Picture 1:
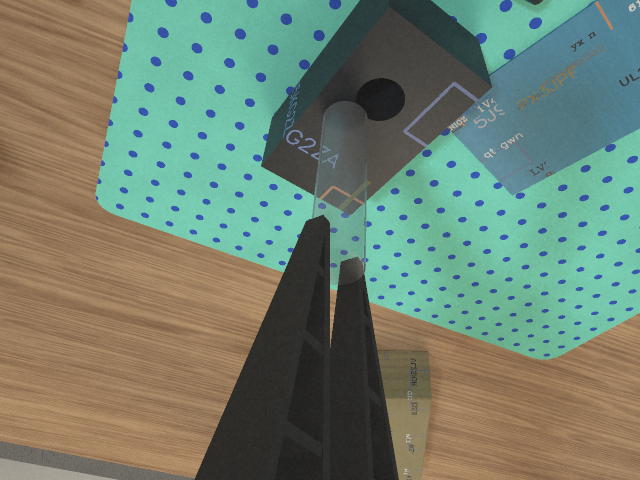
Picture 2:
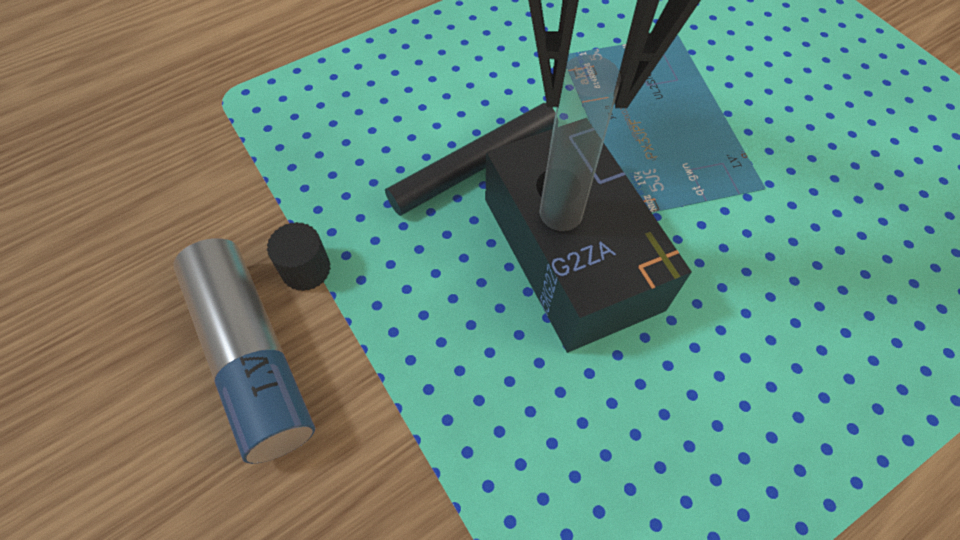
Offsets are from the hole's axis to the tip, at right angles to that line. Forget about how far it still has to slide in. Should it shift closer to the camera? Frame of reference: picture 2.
No

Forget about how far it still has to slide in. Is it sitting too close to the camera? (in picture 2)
Yes

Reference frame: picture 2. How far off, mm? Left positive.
-3 mm

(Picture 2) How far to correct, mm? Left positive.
3 mm

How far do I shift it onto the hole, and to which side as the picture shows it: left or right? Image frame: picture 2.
3 mm to the left
